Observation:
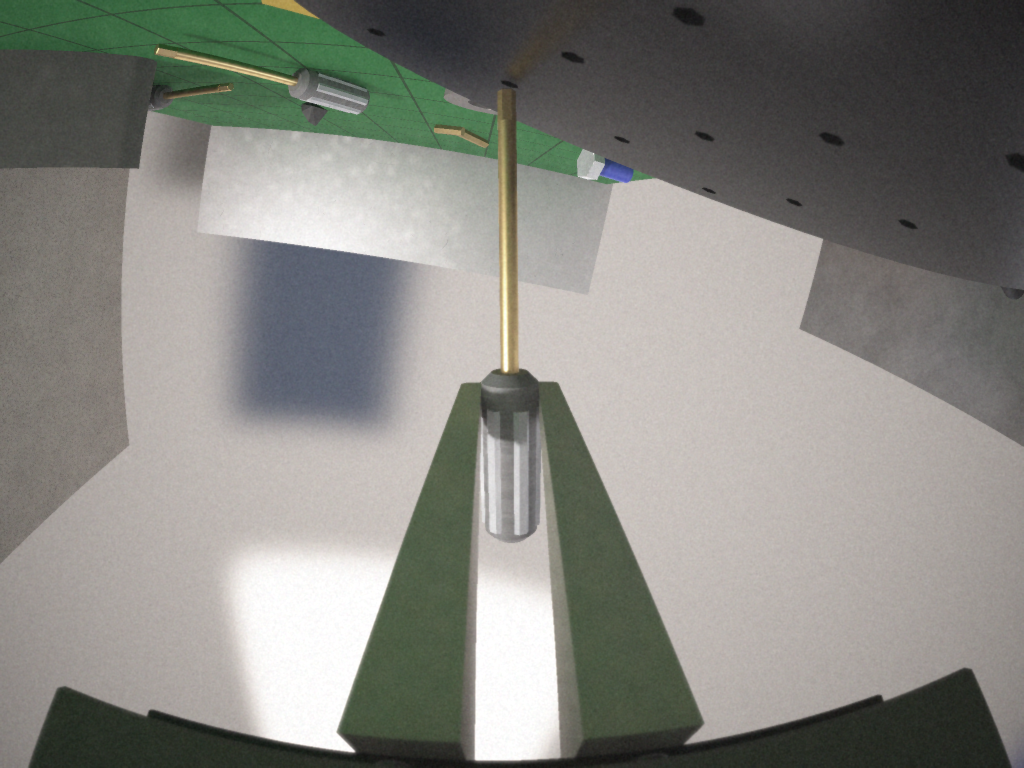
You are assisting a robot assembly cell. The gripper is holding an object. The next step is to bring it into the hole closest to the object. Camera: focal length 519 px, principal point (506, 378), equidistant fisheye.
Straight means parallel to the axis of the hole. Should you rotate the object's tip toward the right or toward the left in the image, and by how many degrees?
Toward the right, 20°

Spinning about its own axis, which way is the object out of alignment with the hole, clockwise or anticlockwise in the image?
It's out anticlockwise.

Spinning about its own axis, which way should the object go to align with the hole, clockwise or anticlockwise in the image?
It should go clockwise.

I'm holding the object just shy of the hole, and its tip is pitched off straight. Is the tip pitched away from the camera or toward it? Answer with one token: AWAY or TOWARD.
AWAY
